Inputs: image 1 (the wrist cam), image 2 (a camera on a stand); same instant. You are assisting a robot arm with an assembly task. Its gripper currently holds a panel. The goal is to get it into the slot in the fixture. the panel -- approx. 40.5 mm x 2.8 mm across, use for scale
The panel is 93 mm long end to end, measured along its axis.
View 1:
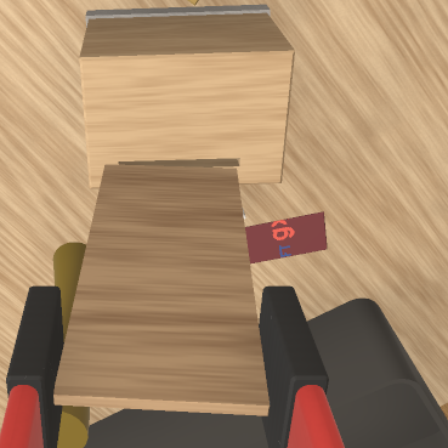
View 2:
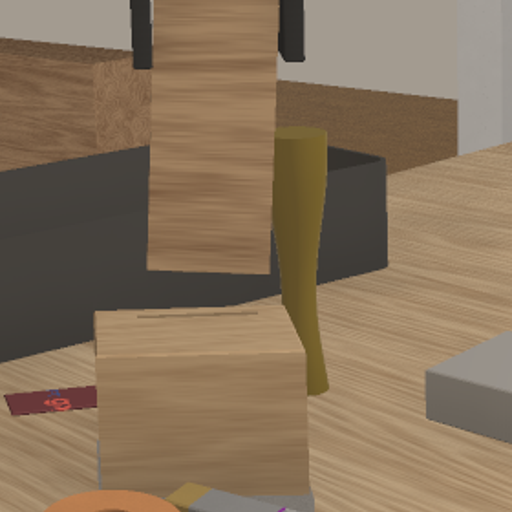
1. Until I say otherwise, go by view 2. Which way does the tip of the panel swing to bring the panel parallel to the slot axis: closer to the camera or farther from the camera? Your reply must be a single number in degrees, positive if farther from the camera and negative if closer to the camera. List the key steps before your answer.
If it were straight, the panel would be seen about 73° from end-on
It's seen about 75° from end-on
Its tail end leans 75 - 73 = 2° farther from the camera, so its tip points closer to the camera
Final answer: +2
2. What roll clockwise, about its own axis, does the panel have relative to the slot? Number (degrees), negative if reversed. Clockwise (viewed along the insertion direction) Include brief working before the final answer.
Across its tip, its midline runs from (147, 269) to (269, 273)
Matched to the slot, that would run from (147, 269) to (268, 273)
So it's rolled about 2° clockwise
Final answer: +2
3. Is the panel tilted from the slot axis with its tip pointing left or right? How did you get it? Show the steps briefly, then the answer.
Tip at (207, 271)
50 mm back along its center line: (212, 125)
If it were straight, that would be at (201, 126)
The difference has a component of 10.3 px right
At about 3.06 px/mm, that's 10.3 / 3.06 = 3.4 mm
Its tail end leans asin(3.4 / 50) = 4° that way, so its tip points left
Final answer: left
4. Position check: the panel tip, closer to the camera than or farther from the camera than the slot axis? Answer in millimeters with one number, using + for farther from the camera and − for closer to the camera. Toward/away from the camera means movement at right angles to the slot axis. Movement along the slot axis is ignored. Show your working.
View 2: tip at (207, 271), slot at (196, 315)
View 1: tip at (170, 169), slot at (179, 164)
Let g be the gap along the axis, d the offset away from view 2's camera, and s the offset to the right in view 2
s ≈ 4.3 mm
In view 2 it looks 14.6 mm out along the axis: 0.95 g + 0.32 d = 14.6
In view 1 it looks 1.4 mm out along the axis: 0.44 g + 0.88 d - 0.18 s = 1.4
Solving: g = 17.5 mm, d = -6.3 mm
Final answer: -6.3
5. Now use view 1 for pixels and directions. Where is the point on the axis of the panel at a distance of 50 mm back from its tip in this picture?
(166, 267)
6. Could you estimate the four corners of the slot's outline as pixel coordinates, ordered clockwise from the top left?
(118, 161), (240, 158), (239, 166), (118, 169)
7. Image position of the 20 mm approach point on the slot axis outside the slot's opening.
(183, 192)
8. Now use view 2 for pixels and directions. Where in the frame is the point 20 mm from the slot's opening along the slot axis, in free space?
(194, 259)
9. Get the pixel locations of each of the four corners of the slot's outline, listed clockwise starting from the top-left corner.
(136, 315), (256, 311), (257, 314), (137, 318)
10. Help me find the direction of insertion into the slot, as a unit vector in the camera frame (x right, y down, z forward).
[0.07, 0.99, 0.16]
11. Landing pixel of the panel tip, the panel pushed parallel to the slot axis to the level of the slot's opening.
(209, 321)
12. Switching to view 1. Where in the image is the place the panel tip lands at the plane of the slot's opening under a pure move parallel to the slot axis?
(167, 146)
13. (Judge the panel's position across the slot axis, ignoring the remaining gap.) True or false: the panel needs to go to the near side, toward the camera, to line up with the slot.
False
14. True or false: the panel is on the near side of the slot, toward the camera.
True
